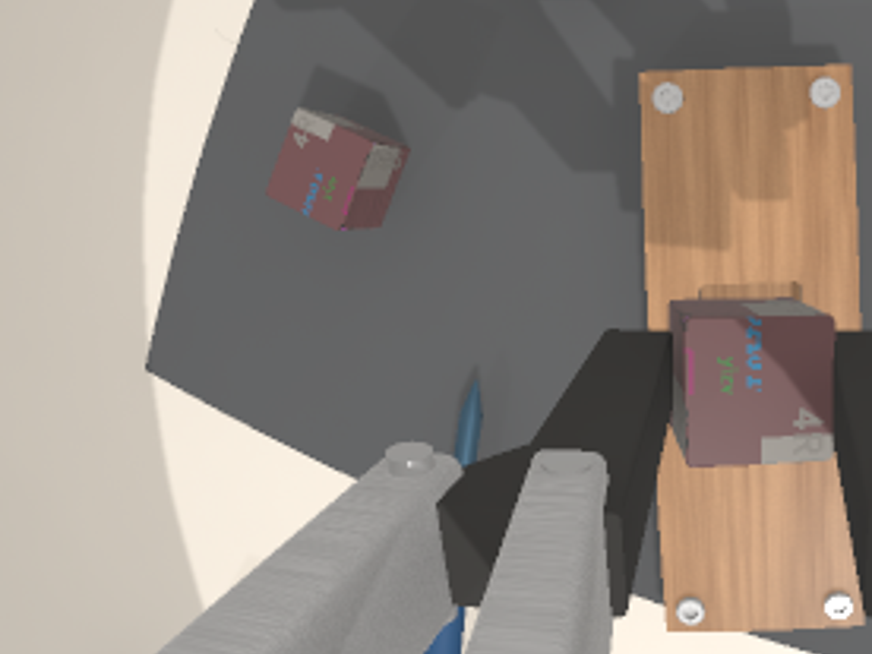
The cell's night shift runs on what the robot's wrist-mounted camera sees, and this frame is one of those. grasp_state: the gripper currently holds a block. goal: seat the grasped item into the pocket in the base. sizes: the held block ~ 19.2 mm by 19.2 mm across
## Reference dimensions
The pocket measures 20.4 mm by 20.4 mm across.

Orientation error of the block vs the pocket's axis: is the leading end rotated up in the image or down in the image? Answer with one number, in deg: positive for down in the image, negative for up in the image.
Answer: -0.2
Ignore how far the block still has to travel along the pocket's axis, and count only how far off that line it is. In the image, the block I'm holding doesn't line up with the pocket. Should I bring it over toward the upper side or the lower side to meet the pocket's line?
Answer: lower
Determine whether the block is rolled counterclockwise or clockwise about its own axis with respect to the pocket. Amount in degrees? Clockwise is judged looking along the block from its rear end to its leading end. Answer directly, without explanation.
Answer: clockwise, 2.0°
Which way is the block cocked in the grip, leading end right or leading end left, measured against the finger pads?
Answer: left
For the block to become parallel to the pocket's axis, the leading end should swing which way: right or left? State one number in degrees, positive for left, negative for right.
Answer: -10.5
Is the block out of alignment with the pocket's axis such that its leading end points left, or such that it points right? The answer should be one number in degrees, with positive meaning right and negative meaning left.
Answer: -10.5
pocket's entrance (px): [752, 334]
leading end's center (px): [733, 362]
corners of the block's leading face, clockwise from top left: [667, 299], [796, 297], [795, 422], [669, 427]
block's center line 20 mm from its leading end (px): [759, 390]
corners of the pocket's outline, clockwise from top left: [698, 285], [802, 281], [805, 383], [702, 387]
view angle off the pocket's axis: 8.3°
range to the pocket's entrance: 18.3 cm
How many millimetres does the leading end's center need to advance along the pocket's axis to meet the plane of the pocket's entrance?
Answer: Hard to tell when looking along the axis: about 32 to 51 mm. A look from the side would settle it.
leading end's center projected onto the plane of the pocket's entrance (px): [737, 322]
